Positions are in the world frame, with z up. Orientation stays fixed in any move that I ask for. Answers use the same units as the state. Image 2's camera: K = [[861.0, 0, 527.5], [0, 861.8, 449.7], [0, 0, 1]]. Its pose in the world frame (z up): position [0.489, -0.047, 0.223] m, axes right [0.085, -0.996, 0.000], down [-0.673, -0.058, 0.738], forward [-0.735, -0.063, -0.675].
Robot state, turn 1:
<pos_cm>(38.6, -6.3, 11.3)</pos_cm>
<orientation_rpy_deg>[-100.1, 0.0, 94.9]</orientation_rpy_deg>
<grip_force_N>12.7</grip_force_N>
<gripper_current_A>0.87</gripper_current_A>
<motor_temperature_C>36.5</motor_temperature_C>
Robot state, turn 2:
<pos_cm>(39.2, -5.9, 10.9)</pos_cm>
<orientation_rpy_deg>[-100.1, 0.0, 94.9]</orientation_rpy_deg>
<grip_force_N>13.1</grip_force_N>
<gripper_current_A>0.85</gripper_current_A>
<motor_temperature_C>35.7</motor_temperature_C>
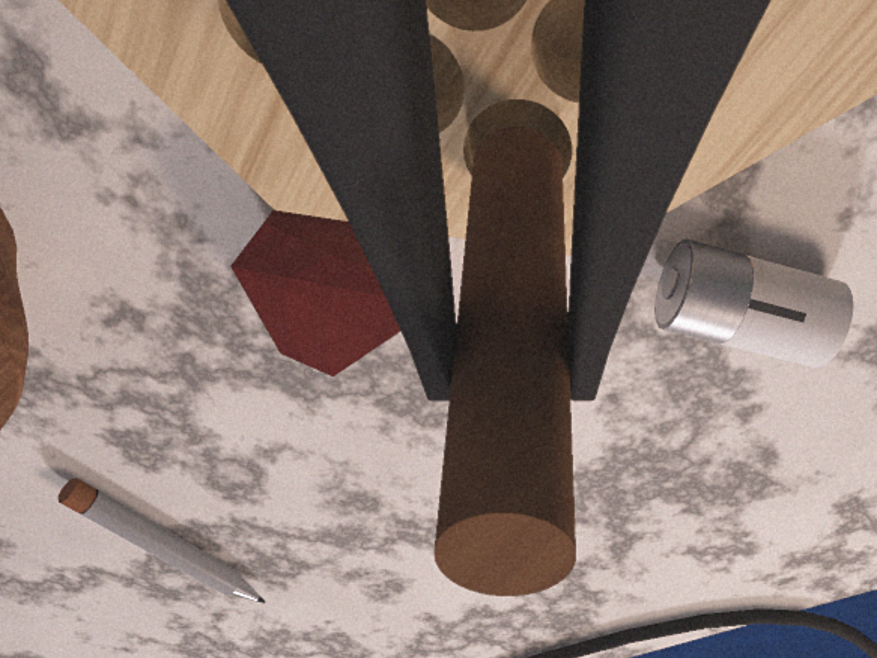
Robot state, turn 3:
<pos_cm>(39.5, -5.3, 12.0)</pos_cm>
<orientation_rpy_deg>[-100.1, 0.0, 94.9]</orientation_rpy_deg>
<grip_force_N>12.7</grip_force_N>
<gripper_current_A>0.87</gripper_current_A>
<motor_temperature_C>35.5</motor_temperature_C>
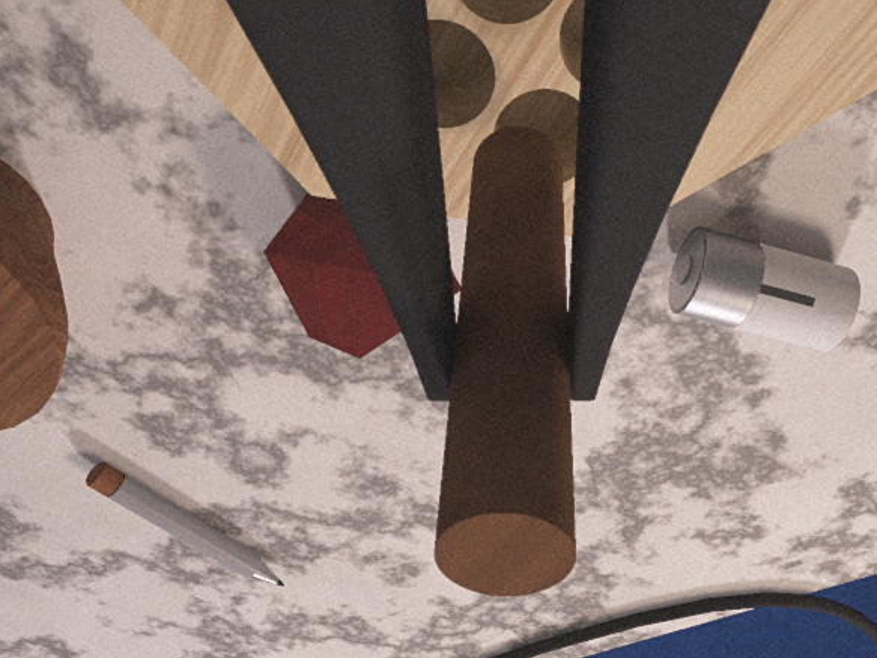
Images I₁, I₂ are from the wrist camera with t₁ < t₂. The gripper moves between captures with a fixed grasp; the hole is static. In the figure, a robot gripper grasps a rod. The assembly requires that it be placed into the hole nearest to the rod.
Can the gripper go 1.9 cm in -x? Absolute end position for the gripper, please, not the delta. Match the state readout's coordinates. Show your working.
Now at (39.5, -5.3, 12.0)
Move by (-1.9, 0.0, 0.0)
x: 39.5 - 1.9 = 37.6
y: -5.3 + 0.0 = -5.3
z: 12.0 + 0.0 = 12.0
Final answer: (37.6, -5.3, 12.0)

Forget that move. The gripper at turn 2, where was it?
(39.2, -5.9, 10.9)
